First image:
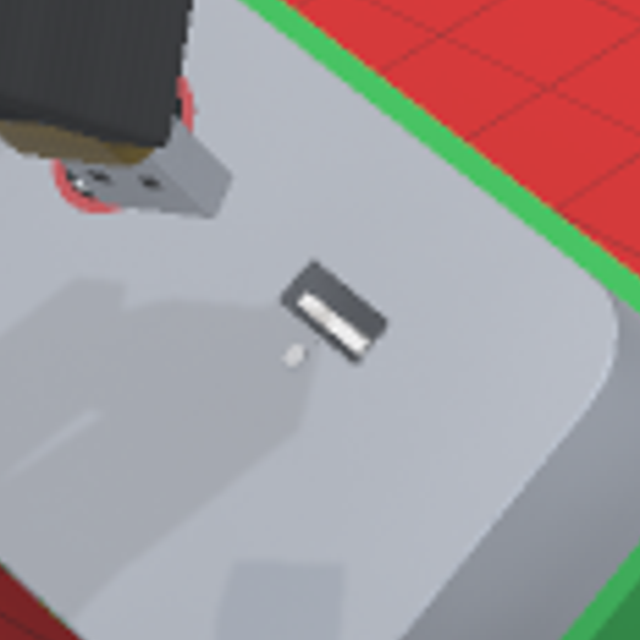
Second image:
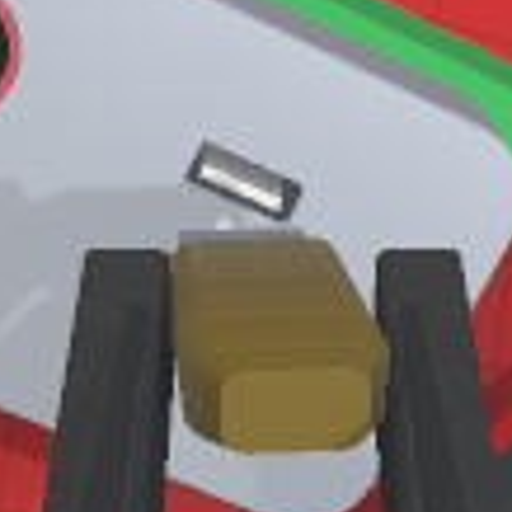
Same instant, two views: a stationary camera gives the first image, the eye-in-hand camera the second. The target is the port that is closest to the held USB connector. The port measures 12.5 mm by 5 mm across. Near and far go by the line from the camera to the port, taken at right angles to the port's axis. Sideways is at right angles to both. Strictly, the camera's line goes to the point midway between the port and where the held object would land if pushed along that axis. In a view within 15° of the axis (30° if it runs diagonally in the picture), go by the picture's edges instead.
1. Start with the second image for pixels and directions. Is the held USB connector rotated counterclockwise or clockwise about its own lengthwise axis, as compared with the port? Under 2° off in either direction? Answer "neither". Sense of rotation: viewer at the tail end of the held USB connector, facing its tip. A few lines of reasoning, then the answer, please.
Across its tip, its midline runs from (178, 253) to (303, 249)
Matched to the port, that would run from (184, 226) to (296, 275)
So it's rolled about 26° counterclockwise
So: Counterclockwise
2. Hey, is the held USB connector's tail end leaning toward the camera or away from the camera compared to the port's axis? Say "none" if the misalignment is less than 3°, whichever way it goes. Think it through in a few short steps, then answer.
Tip at (241, 251)
30 mm back along its center line: (275, 350)
If it were straight, that would be at (247, 378)
The difference has a component of 25.7 px toward the camera
At about 11.67 px/mm, that's 25.7 / 11.67 = 2.2 mm
Its tail end leans asin(2.2 / 30) = 4° that way, so its tip points away from the camera
So: Toward
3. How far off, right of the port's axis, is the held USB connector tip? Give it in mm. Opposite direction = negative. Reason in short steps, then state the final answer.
Tip at (241, 251), port at (245, 182)
Gap along the axis ≈ 23.7 mm
Pushed straight in, it lands at (237, 179)
Its miss has a component of 7.6 px left
Scale that way ≈ 9.09 px/mm
Offset = 7.6 / 9.09 = 0.8 mm
So: -0.8
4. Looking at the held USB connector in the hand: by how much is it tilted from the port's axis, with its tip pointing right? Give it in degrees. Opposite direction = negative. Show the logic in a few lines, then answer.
Tip at (241, 251)
30 mm back along its center line: (275, 350)
If it were straight, that would be at (247, 378)
The difference has a component of 28.9 px right
At about 12.73 px/mm, that's 28.9 / 12.73 = 2.3 mm
Its tail end leans asin(2.3 / 30) = 4° that way, so its tip points left
So: -4
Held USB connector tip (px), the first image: (169, 190)
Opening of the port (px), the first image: (333, 311)
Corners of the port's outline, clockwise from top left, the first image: (312, 257), (391, 322), (355, 366), (277, 300)
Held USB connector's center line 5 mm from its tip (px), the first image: (139, 161)
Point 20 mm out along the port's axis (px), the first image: (201, 214)
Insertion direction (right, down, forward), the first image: [0.41, 0.37, 0.83]
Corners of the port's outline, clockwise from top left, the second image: (203, 139), (305, 186), (286, 225), (184, 179)
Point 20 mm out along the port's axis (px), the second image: (249, 242)
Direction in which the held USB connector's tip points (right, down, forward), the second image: [-0.11, -0.33, 0.94]
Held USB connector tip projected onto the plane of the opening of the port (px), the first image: (327, 306)
